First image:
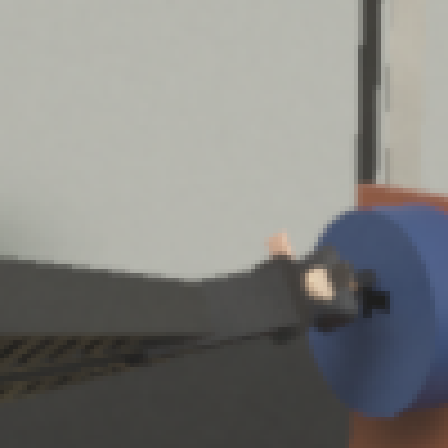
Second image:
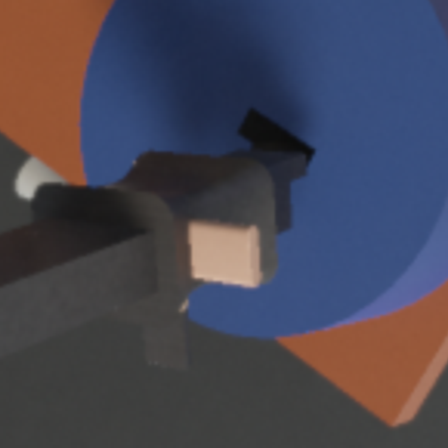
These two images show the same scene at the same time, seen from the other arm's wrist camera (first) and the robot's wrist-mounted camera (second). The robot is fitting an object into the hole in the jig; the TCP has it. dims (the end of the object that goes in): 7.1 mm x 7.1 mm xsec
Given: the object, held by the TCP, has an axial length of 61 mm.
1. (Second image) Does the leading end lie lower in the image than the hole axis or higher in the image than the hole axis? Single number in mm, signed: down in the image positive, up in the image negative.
2.3
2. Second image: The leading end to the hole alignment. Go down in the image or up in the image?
up
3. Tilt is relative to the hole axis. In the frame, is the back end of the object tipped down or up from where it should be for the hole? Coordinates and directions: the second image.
down
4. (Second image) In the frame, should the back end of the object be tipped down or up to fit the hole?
up
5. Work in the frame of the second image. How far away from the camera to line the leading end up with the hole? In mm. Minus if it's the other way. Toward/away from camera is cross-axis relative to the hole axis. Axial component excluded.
3.1
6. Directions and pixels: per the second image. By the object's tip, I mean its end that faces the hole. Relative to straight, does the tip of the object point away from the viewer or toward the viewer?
toward
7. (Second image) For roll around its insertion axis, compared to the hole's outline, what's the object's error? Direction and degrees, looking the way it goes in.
Counterclockwise 28°
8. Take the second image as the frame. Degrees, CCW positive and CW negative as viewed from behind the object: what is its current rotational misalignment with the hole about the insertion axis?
28°
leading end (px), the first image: x=363, y=281
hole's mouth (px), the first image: x=375, y=299
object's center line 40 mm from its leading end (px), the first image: x=218, y=311
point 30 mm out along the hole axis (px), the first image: x=247, y=315
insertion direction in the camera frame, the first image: [0.78, -0.03, 0.62]
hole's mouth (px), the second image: x=263, y=164
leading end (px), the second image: x=276, y=188
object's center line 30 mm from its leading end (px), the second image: x=49, y=273
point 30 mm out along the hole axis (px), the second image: x=73, y=170
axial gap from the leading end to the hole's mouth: 3.3 mm
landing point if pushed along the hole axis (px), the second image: x=294, y=187
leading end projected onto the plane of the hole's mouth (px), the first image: x=377, y=280
